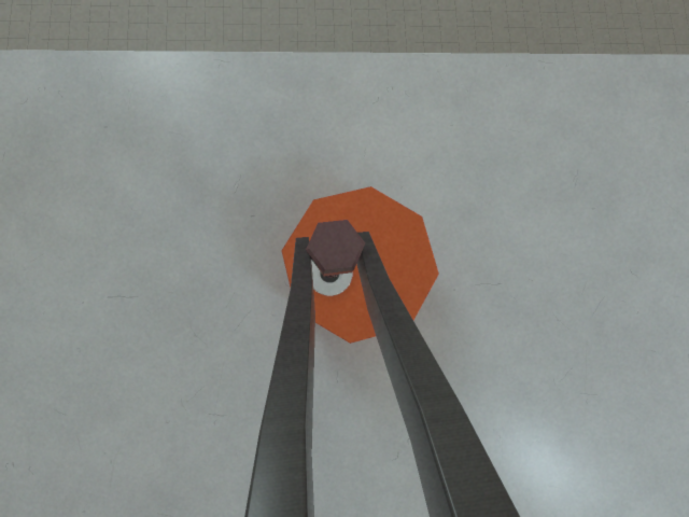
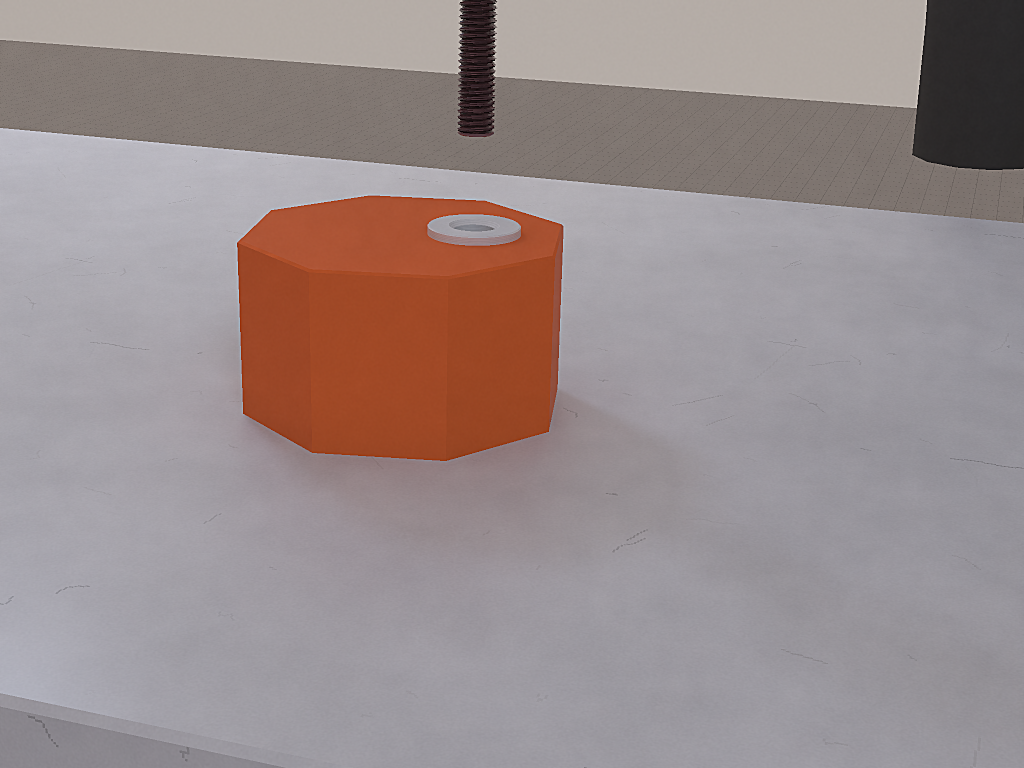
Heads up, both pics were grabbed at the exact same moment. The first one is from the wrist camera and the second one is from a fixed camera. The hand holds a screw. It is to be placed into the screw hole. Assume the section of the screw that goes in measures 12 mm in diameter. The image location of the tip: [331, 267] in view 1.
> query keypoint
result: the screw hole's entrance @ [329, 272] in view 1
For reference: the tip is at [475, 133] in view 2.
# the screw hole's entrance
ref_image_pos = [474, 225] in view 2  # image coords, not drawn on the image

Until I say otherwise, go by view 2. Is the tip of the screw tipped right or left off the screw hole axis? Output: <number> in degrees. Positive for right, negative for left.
0

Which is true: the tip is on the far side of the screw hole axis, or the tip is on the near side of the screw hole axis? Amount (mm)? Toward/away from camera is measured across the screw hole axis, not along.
far side, 0.1 mm

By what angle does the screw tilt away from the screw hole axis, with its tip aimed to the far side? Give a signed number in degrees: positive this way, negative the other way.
0

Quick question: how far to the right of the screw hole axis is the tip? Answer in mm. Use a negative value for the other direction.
-0.1
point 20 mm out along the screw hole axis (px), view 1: [330, 269]
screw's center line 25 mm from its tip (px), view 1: [332, 261]
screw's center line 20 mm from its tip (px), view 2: [477, 69]
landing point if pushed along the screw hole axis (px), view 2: [474, 224]
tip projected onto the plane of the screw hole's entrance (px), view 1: [330, 272]
